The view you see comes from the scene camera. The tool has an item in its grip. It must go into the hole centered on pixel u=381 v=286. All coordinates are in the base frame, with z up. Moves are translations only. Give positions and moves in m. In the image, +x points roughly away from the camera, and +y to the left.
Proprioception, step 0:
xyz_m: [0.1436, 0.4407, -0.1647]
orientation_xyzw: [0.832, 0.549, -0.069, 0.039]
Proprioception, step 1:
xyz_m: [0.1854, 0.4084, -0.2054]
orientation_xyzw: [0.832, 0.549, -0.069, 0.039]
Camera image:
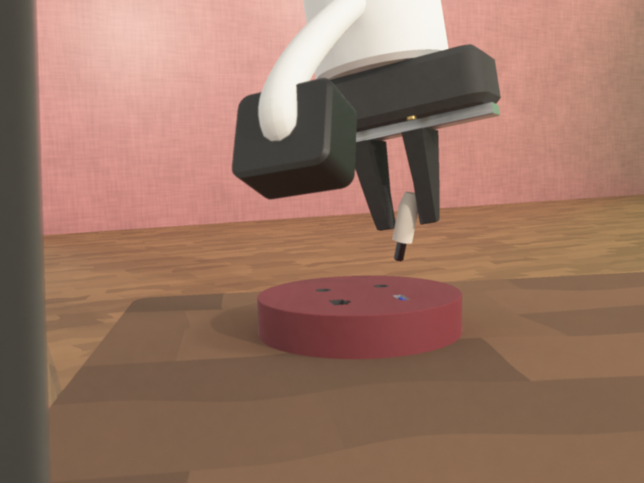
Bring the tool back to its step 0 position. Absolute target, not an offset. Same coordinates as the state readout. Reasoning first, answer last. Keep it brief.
Now at [0.1854, 0.4084, -0.2054]
Move by [-0.0418, 0.0323, 0.0407]
x: 0.1854 - 0.0418 = 0.1436
y: 0.4084 + 0.0323 = 0.4407
z: -0.2054 + 0.0407 = -0.1647
=> [0.1436, 0.4407, -0.1647]
